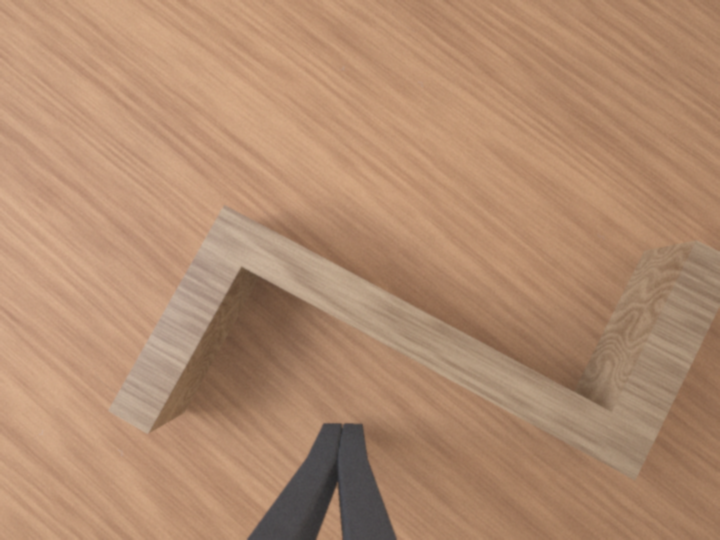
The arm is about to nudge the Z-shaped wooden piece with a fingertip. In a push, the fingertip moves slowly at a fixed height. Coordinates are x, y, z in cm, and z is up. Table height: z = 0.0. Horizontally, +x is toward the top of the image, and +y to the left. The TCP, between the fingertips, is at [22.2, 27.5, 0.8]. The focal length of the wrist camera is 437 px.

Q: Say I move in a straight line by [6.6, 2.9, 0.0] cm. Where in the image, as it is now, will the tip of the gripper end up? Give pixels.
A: [261, 241]

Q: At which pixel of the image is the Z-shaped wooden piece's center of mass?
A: [417, 334]

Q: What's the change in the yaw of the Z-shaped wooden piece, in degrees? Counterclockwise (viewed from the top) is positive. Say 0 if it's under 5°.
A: -9
